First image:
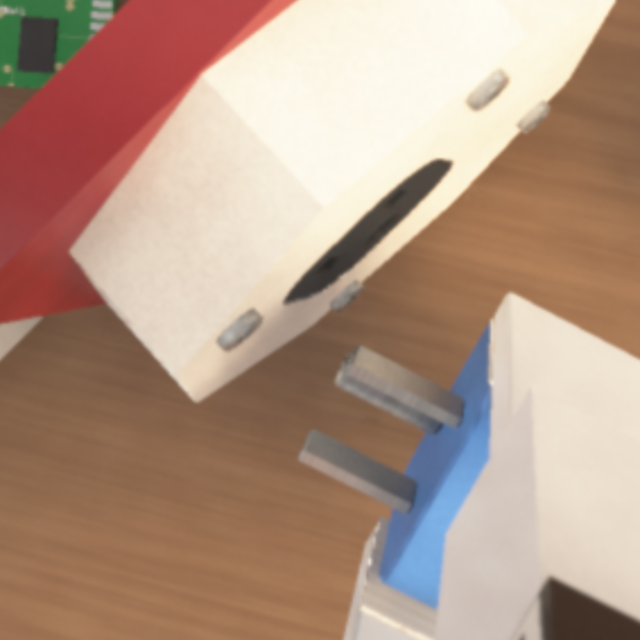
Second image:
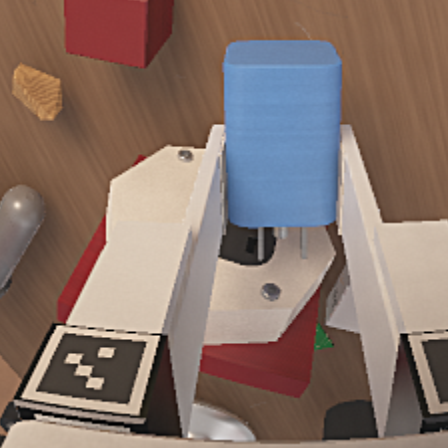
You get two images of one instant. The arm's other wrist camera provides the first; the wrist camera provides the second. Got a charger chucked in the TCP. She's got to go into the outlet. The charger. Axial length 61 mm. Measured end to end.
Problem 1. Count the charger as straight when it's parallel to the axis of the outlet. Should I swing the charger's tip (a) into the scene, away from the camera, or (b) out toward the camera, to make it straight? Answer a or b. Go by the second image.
a
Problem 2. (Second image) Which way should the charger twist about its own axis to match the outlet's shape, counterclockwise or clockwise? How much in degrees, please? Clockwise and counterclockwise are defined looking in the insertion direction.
clockwise, 7 deg
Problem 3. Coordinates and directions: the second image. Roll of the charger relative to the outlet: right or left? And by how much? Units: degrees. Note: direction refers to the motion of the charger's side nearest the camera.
right, 7 deg
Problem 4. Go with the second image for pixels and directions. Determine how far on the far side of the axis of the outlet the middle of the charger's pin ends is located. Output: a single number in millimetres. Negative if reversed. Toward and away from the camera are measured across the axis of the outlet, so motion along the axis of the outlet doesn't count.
-12.8
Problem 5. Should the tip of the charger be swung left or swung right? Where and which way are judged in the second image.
It should be swung left.
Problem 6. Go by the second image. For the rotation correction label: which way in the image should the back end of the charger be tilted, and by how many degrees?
Right, 19°
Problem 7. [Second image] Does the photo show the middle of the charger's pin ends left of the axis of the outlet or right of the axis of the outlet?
right
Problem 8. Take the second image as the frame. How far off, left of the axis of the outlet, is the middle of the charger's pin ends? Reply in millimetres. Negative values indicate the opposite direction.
-15.5
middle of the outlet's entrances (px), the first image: (372, 230)
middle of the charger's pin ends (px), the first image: (334, 384)
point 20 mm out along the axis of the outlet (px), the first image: (471, 338)
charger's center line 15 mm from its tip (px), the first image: (439, 438)
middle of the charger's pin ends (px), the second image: (281, 245)
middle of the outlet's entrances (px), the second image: (236, 228)
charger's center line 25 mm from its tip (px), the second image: (281, 172)
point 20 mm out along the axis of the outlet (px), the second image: (251, 186)
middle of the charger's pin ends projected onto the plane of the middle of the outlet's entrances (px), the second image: (270, 271)
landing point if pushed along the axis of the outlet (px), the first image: (266, 310)
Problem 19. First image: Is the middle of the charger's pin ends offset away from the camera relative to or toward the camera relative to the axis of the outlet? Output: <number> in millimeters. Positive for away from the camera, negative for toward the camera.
-10.5
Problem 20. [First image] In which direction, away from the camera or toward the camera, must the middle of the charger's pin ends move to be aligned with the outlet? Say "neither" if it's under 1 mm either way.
away
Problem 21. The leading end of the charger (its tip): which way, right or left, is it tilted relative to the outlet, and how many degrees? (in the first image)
Left, 20°
